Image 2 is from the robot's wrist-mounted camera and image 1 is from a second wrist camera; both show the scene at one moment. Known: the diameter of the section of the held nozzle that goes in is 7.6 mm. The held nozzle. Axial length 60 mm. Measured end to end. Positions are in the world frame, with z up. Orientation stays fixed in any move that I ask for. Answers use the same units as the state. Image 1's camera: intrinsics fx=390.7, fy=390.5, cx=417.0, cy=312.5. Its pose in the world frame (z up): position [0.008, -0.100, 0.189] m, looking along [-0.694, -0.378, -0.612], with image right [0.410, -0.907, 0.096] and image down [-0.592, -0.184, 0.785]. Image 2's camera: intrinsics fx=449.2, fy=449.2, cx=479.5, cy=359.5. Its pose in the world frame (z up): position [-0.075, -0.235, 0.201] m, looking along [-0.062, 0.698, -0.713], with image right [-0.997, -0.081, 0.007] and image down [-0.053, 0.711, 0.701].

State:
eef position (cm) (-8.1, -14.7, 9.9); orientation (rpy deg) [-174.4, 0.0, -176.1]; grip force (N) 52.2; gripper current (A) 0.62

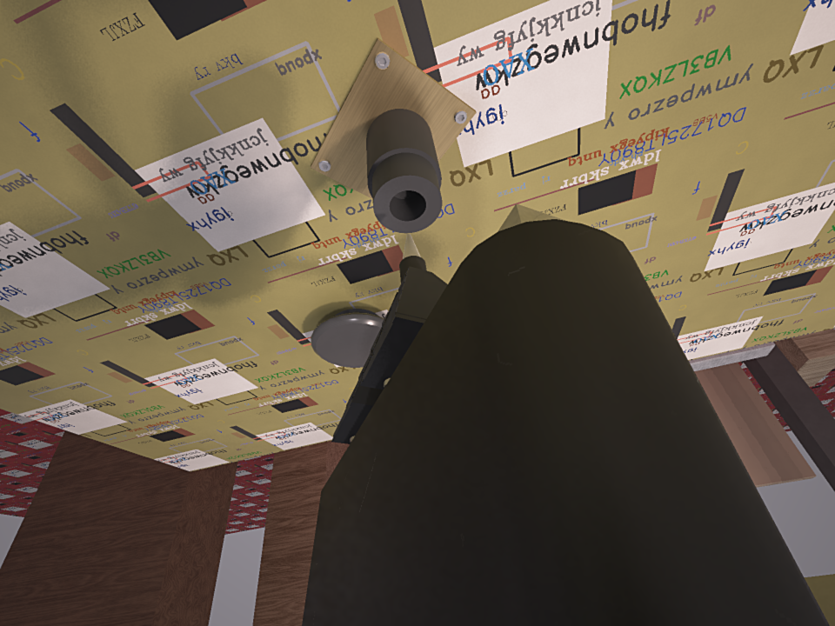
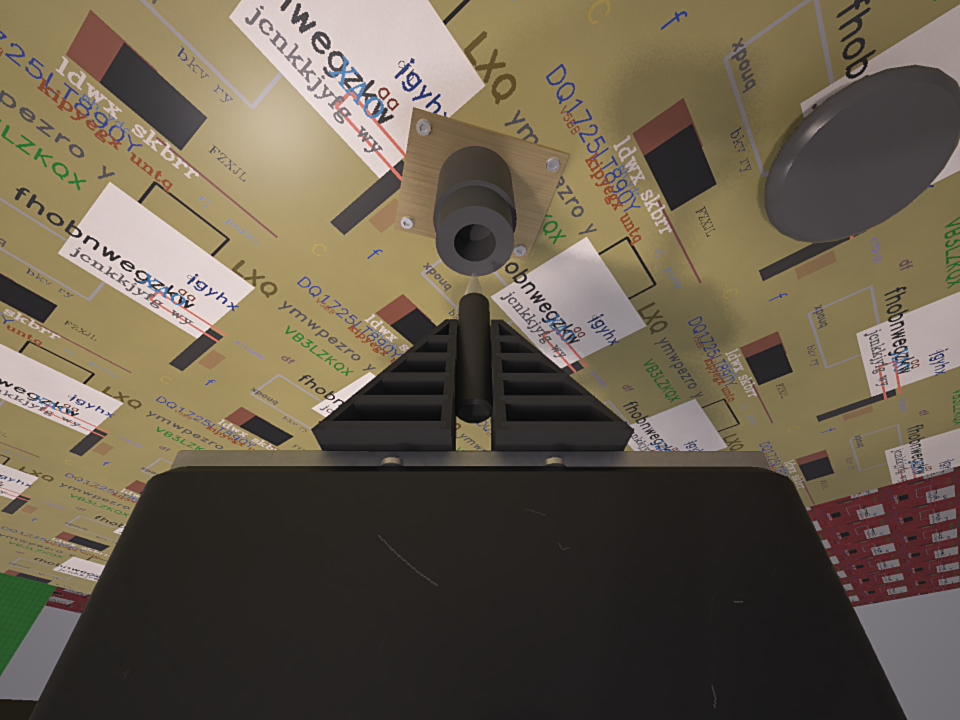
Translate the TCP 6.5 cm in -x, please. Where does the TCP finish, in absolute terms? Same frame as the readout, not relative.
(-14.6, -14.7, 9.9)

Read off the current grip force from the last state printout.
52.2 N
